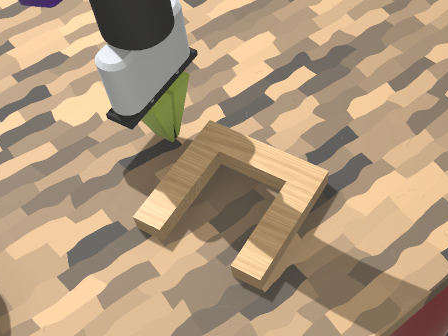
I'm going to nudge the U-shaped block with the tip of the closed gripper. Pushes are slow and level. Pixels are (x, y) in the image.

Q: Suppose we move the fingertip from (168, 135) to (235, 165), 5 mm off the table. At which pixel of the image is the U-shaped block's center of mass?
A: (239, 190)

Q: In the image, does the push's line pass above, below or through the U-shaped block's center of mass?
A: Above it

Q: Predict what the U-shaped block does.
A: It slides, and turns clockwise by about 10° (seen from above).
